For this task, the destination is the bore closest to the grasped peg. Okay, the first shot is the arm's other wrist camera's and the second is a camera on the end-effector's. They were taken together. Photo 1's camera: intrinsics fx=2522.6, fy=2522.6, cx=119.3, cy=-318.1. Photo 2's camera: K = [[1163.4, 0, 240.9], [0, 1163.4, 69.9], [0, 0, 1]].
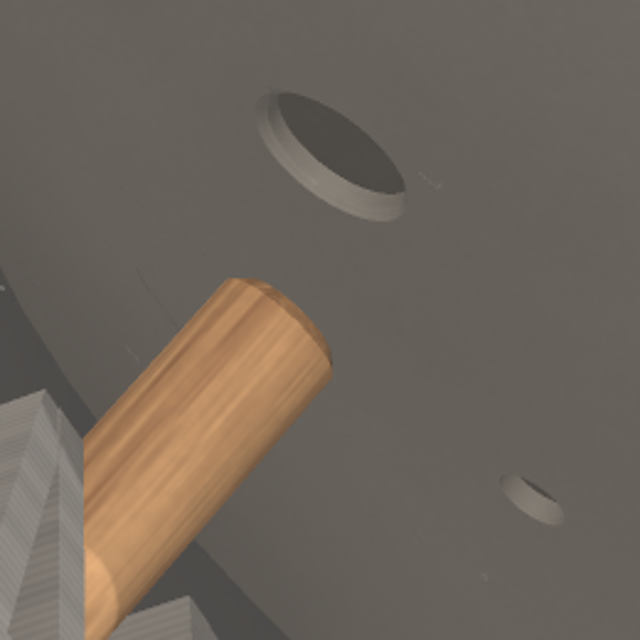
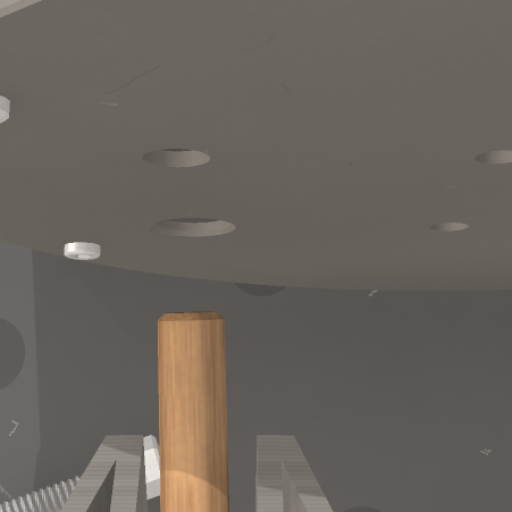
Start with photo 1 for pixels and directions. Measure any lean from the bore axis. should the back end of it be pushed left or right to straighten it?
right
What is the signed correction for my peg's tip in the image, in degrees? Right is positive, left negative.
-5.2°
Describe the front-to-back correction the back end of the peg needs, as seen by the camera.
Leaning toward the camera
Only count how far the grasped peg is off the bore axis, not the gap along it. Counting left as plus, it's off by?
-3.4 mm
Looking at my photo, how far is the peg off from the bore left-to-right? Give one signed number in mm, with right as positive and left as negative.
+3.4 mm
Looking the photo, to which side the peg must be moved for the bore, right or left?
Left
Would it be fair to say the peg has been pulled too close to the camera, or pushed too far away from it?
pulled
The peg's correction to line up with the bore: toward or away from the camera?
Away
